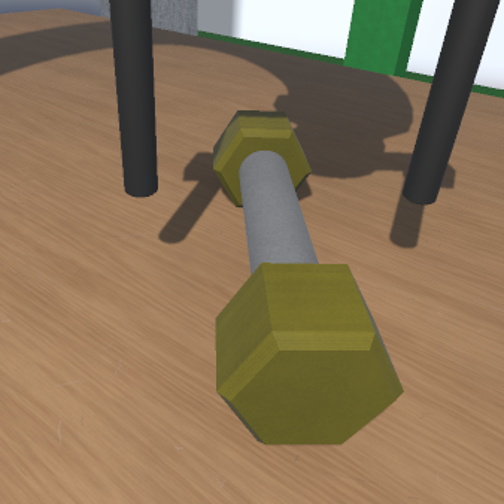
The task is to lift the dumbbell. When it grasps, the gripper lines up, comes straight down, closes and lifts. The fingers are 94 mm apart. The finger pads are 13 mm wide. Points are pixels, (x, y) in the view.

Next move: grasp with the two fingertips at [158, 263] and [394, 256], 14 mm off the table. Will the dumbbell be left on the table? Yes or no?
No
